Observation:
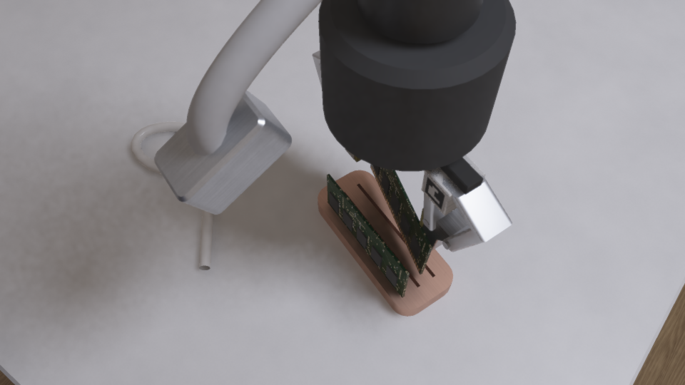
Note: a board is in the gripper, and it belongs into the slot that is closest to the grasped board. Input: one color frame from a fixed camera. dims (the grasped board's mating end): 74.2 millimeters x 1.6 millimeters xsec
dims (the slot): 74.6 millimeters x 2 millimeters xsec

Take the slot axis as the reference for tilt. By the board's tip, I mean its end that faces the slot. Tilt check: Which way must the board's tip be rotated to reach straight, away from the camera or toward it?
The tip must be rotated 2° toward the camera.

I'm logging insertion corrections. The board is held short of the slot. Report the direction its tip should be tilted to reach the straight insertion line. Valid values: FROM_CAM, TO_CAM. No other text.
TO_CAM

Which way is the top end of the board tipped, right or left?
It's tipped right.

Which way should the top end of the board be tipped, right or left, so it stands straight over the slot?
It should be tipped left.

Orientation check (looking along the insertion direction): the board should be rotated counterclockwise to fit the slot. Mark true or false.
True

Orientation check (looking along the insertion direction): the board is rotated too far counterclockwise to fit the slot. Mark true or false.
False

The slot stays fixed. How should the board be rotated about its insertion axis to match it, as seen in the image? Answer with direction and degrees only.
counterclockwise 14 degrees

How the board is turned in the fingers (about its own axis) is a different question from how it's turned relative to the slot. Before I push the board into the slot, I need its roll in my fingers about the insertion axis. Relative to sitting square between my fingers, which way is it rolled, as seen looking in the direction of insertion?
Clockwise

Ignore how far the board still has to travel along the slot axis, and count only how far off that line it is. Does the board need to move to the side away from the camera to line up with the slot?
No

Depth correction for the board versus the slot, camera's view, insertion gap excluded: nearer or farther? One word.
nearer
